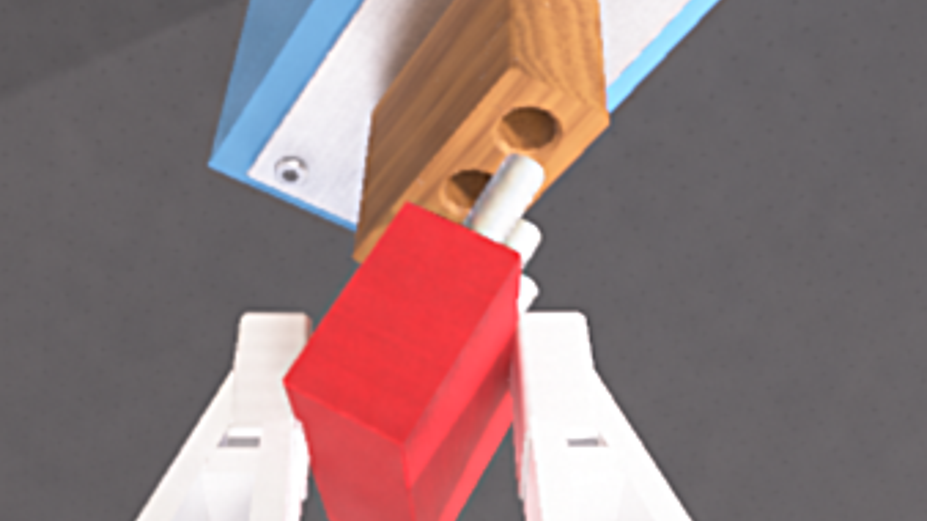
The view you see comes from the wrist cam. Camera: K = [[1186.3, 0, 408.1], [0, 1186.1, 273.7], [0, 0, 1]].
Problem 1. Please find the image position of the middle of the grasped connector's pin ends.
(521, 231)
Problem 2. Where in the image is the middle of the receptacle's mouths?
(472, 193)
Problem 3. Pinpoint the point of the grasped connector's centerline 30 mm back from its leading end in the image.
(388, 441)
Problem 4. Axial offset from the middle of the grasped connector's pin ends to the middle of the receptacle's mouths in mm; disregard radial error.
10 mm
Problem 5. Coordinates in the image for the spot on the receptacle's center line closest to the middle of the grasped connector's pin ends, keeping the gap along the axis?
(470, 254)
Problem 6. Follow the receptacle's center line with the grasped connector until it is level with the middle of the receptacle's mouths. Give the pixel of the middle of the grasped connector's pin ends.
(521, 170)
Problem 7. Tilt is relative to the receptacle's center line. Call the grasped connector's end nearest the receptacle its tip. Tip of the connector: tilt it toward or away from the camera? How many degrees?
Away, 11°
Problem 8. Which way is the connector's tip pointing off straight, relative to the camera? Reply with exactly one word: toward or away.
toward
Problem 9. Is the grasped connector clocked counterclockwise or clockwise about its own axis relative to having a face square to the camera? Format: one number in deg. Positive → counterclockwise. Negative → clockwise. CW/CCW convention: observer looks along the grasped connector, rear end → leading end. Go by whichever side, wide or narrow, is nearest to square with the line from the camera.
16
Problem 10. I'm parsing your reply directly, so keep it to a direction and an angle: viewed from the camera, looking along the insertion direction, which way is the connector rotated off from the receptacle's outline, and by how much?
counterclockwise 31°
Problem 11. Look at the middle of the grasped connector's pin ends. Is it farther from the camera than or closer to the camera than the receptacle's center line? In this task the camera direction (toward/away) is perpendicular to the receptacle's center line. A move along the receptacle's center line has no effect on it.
Closer
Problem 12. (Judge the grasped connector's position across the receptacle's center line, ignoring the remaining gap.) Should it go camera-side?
No.
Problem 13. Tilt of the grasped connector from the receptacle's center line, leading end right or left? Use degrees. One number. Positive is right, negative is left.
27
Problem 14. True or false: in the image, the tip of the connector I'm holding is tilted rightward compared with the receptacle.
True
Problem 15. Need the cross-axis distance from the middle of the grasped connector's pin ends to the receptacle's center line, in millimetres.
7 mm
